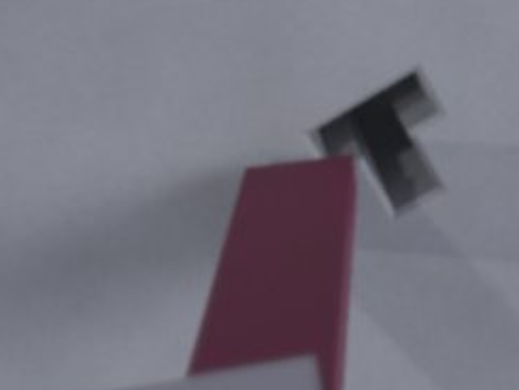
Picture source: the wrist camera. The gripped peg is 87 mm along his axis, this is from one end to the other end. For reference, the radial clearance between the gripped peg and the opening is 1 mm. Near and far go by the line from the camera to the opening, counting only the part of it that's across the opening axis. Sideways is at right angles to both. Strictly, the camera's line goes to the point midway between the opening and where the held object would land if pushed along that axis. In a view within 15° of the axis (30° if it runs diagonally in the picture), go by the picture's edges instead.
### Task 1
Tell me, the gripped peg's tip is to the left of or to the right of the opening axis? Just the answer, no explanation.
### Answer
left
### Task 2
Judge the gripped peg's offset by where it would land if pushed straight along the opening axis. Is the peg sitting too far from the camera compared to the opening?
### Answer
Yes
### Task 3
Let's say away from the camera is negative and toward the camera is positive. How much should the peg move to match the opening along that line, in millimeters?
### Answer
+1.9 mm
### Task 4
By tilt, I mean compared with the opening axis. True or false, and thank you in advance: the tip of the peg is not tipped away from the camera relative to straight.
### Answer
True
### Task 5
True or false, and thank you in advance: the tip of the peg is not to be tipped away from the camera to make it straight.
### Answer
False
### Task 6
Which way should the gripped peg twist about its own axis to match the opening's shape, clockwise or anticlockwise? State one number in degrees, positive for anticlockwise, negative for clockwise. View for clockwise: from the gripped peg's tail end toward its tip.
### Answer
21
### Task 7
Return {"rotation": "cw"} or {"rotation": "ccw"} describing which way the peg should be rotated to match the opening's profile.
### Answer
{"rotation": "ccw"}
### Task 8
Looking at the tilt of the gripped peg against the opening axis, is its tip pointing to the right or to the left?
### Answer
right
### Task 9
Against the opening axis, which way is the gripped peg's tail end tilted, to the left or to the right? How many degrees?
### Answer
left, 10°
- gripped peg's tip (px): (306, 208)
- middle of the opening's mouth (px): (389, 154)
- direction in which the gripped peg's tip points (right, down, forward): [0.15, -0.55, 0.82]
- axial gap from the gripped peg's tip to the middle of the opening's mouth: 3.8 mm
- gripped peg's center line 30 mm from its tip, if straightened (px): (329, 313)
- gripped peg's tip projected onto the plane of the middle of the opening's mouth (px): (304, 198)
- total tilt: 10°
